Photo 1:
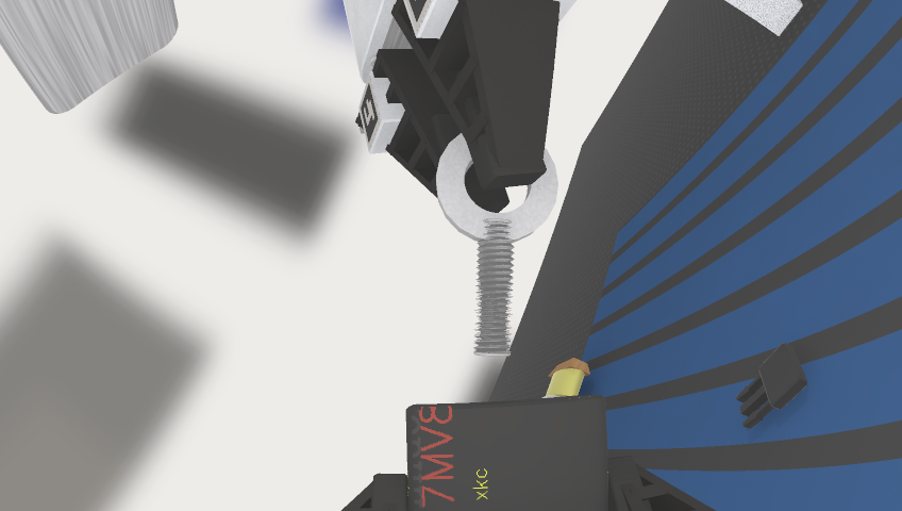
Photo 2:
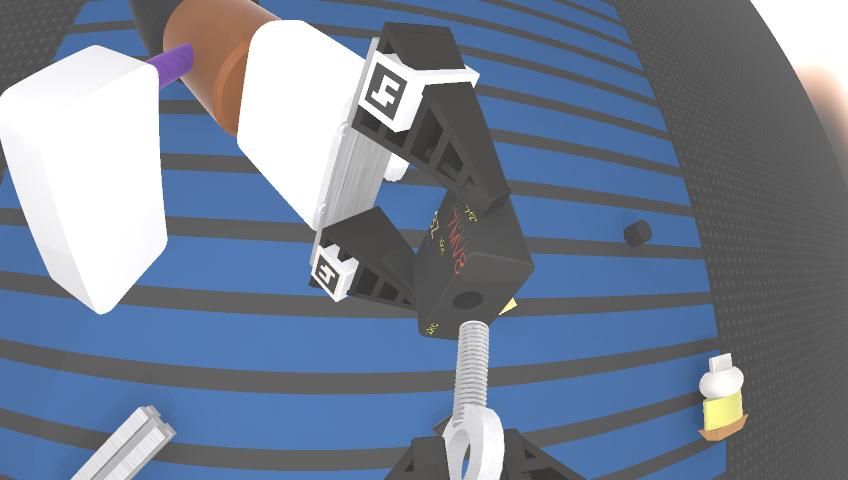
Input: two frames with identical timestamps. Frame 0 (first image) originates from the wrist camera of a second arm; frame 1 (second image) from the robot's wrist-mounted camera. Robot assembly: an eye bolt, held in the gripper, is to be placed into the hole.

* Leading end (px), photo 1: (492, 354)
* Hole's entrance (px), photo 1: (500, 402)
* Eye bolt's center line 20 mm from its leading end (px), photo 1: (495, 258)
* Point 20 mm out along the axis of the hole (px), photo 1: (496, 307)
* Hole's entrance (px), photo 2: (468, 301)
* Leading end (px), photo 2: (474, 328)
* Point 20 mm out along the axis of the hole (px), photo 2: (479, 364)
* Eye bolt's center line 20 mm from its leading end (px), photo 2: (470, 397)
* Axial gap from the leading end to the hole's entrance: 9.9 mm
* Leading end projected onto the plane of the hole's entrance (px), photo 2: (468, 298)
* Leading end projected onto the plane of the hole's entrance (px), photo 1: (494, 403)
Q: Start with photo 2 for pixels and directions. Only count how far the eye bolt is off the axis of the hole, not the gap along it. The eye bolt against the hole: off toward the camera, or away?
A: toward the camera
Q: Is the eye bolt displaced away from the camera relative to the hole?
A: No
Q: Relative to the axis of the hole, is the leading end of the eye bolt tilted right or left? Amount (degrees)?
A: Right, 11 degrees
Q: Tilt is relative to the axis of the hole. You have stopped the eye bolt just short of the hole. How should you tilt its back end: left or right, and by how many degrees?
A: Right, 11°
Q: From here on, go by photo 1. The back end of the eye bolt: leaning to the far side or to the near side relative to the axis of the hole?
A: Near side
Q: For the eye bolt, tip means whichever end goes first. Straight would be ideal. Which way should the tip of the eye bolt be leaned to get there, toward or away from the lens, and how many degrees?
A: Toward the lens, 10°
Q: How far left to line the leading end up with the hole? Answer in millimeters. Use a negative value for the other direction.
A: -1.3
